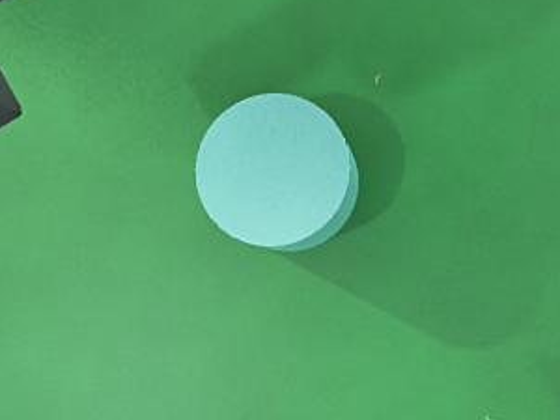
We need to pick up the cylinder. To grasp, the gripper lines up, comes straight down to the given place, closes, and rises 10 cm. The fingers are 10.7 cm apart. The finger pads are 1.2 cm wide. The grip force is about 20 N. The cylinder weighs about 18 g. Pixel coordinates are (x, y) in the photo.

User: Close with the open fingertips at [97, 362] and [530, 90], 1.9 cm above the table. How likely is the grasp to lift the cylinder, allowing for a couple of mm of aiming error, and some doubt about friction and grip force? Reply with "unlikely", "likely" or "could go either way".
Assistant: could go either way
